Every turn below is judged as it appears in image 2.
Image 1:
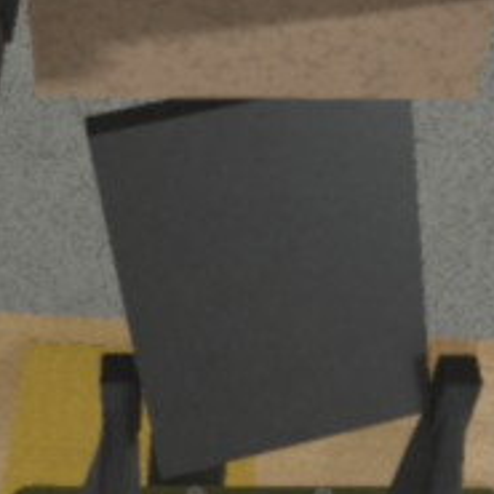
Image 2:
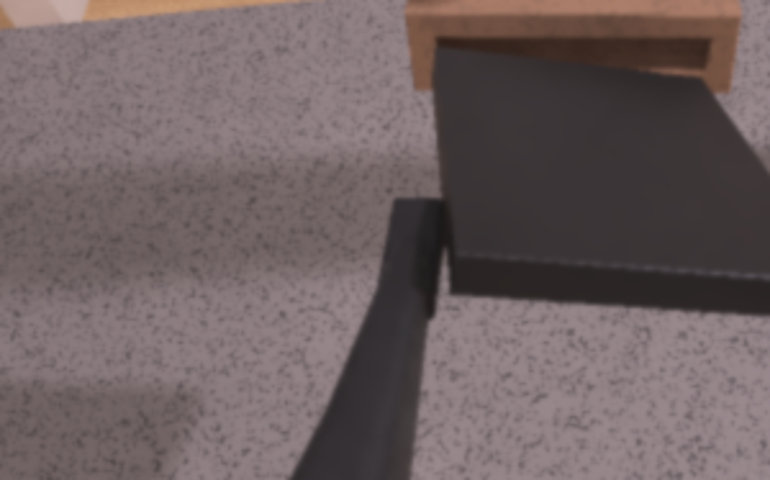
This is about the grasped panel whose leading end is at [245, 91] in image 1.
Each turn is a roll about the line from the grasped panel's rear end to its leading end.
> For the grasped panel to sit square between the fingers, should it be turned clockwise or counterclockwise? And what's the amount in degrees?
Counterclockwise, 9.6 degrees
